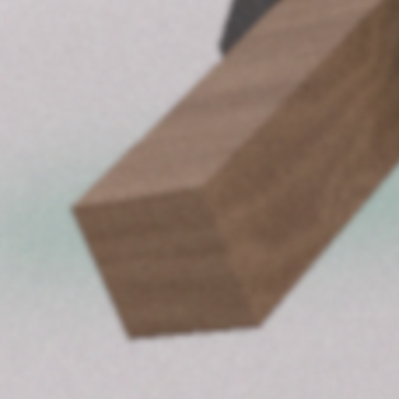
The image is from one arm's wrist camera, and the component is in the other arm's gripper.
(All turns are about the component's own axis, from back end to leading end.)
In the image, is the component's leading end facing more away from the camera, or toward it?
Toward

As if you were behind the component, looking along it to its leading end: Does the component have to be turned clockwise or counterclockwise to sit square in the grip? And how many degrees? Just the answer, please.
Counterclockwise, 5°
